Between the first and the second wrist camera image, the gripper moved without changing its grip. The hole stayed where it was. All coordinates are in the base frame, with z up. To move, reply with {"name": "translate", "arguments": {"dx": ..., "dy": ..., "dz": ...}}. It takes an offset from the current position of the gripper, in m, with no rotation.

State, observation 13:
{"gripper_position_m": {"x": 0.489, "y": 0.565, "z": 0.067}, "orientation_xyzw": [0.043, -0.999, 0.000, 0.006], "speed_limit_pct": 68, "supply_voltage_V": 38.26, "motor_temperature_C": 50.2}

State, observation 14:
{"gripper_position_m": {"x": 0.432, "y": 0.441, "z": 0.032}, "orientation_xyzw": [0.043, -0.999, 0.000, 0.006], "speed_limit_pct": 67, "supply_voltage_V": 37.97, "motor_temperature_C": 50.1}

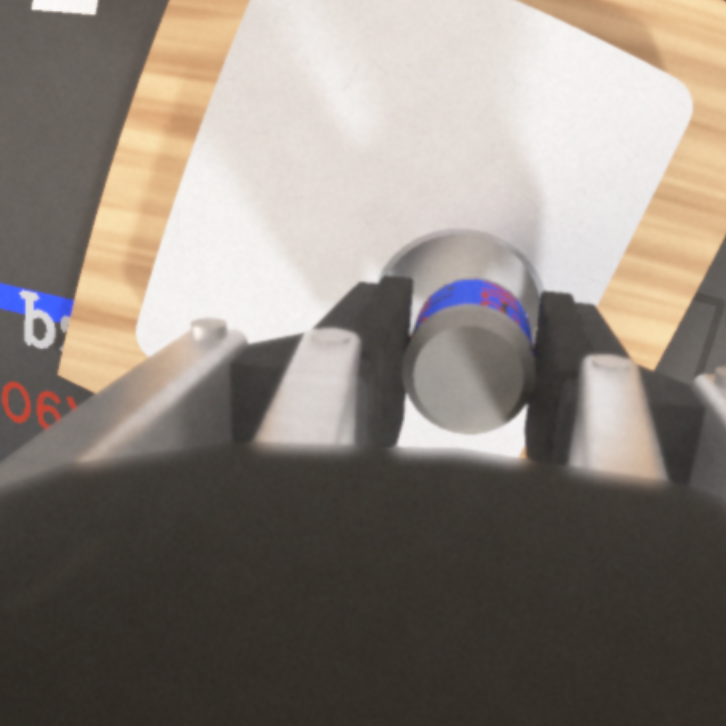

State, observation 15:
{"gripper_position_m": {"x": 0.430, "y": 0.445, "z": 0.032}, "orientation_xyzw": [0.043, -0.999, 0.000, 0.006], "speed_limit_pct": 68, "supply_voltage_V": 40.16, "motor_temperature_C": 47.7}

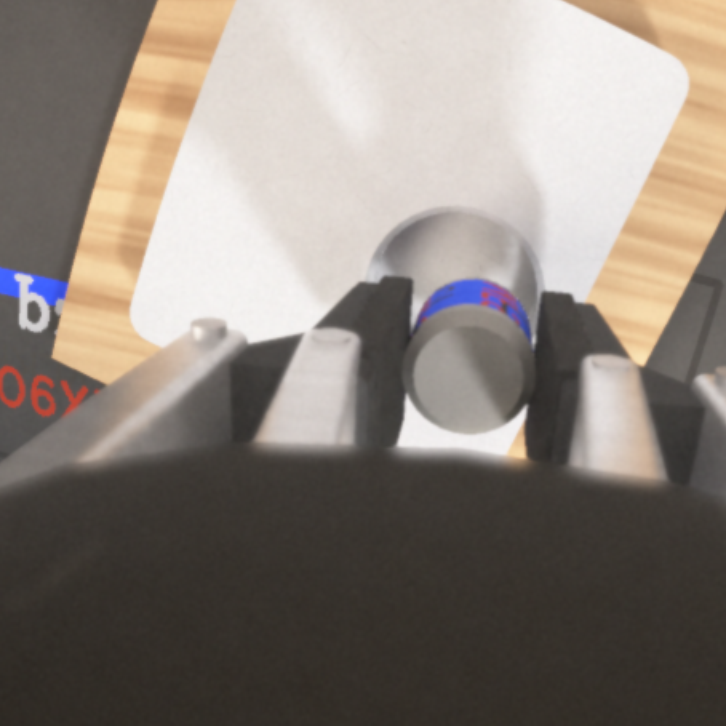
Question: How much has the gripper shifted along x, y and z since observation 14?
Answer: {"x": -0.002, "y": 0.004, "z": 0.000}
